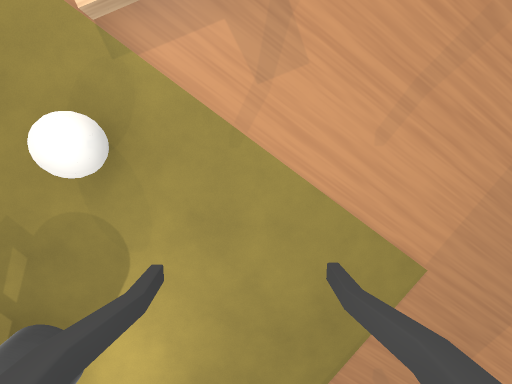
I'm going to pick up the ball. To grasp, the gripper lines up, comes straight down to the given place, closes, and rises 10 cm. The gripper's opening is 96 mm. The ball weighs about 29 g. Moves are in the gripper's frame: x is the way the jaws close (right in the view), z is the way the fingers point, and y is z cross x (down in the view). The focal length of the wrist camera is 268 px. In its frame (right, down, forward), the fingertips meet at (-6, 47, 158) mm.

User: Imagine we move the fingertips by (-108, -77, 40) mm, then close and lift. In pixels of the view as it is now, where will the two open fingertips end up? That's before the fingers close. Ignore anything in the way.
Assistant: (9, 139) and (156, 140)

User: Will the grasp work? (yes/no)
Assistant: yes

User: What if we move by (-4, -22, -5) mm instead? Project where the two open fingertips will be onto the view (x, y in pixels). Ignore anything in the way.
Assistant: (152, 241) and (324, 239)

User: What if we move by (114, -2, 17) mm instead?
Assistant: (345, 256) and (486, 255)

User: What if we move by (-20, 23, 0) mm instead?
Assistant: (131, 310) and (291, 307)
